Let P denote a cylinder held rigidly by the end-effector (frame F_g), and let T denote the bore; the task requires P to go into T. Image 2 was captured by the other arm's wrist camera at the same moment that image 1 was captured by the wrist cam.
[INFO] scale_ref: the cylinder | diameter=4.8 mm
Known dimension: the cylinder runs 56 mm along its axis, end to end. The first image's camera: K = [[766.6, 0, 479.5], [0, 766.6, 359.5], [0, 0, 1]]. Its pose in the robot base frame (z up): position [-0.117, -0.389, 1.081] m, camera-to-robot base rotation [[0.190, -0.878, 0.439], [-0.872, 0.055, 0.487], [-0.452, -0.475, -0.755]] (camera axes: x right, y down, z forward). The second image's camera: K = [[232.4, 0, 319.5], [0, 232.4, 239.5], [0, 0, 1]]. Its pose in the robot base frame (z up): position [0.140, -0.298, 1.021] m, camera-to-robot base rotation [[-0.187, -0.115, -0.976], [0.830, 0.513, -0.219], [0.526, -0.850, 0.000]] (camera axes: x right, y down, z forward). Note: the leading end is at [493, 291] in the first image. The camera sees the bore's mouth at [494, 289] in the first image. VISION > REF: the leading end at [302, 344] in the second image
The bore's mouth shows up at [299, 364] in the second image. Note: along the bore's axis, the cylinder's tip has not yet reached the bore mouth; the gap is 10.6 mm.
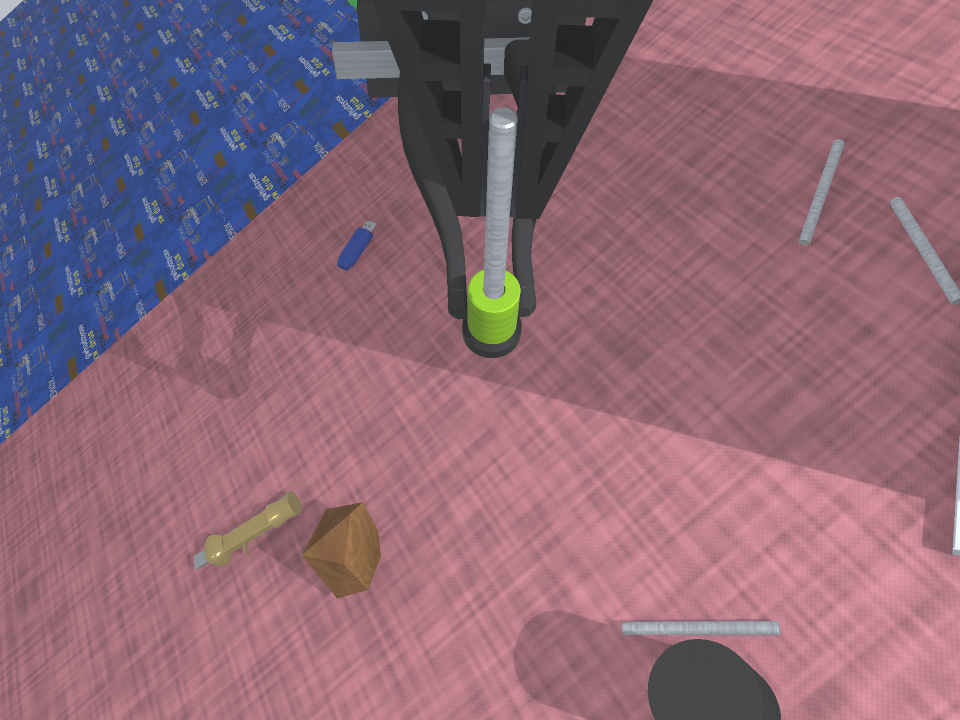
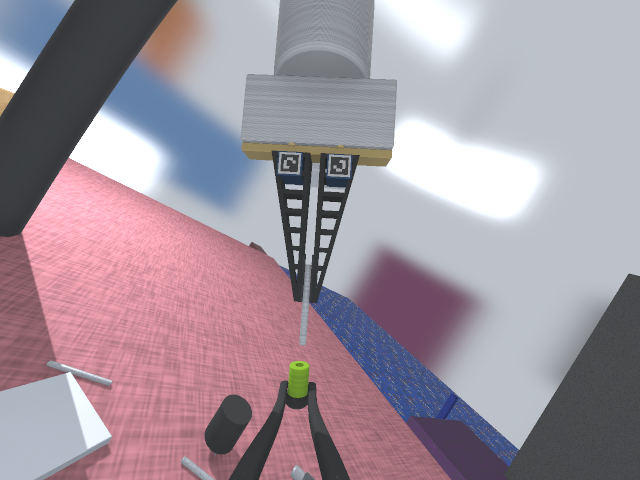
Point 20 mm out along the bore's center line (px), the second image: [302, 333]
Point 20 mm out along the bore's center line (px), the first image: [496, 242]
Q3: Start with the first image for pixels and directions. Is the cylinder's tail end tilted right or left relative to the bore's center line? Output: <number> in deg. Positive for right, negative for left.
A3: 0
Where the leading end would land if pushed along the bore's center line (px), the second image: [301, 360]
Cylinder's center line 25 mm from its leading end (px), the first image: [497, 226]
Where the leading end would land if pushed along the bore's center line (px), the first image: [492, 313]
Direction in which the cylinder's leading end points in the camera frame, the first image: [-0.01, 0.44, 0.90]
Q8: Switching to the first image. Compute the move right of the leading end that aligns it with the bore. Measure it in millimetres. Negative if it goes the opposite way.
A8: 0.1
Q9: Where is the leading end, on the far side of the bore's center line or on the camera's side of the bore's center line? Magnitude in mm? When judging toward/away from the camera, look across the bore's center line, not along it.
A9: 7.1 mm to the camera's side
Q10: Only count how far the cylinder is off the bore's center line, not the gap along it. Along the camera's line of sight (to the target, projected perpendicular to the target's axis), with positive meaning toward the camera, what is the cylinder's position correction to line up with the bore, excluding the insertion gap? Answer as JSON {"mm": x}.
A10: {"mm": -7.1}
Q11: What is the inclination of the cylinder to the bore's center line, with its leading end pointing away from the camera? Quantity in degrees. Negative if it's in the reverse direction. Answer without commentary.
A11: 0
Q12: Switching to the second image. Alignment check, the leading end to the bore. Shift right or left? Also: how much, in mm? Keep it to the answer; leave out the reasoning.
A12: 0.9 mm left
